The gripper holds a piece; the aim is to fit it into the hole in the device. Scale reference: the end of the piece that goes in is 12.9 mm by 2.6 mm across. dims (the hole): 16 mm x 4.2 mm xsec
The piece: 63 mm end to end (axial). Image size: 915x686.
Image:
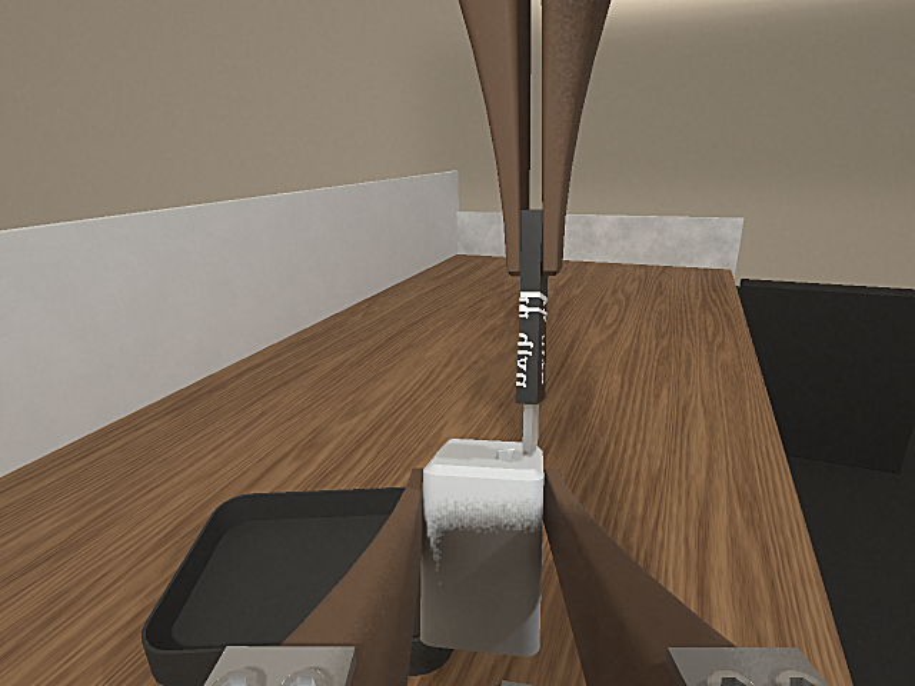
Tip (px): (529, 447)
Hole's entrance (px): (504, 455)
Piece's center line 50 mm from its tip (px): (535, 266)
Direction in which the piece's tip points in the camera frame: [-0.03, 1.00, 0.00]
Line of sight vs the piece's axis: 79°
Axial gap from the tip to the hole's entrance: 0.24 cm
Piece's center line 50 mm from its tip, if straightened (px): (534, 266)
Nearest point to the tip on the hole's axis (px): (505, 446)
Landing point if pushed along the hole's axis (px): (529, 456)
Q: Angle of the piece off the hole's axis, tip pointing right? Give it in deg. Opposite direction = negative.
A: 0
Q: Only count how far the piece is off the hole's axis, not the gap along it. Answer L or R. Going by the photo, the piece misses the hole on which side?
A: R
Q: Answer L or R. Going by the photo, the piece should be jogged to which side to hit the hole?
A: L
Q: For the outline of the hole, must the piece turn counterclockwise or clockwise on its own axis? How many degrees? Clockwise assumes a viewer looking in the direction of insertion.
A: Counterclockwise, 8°
